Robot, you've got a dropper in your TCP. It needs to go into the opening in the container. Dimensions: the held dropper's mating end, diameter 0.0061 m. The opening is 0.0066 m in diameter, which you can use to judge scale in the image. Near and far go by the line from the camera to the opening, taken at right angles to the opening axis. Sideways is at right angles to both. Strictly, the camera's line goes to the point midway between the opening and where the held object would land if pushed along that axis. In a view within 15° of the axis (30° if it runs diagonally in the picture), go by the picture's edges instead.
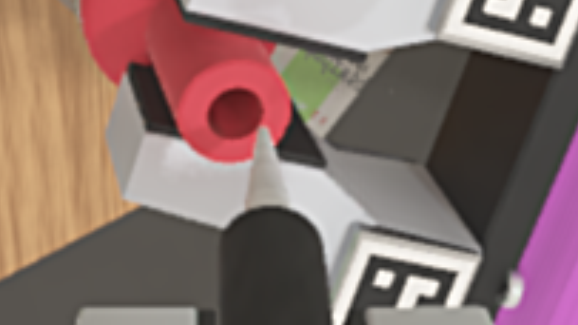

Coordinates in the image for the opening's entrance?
(235, 113)
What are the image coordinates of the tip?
(263, 131)
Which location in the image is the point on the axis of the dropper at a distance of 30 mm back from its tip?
(274, 300)
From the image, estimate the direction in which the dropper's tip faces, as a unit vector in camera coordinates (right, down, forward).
[0.07, -0.35, 0.93]
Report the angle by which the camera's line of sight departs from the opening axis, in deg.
30 degrees
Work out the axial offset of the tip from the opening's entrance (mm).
4.5 mm
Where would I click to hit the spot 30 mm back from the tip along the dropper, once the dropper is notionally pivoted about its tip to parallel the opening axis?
(344, 290)
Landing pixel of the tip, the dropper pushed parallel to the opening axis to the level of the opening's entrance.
(253, 112)
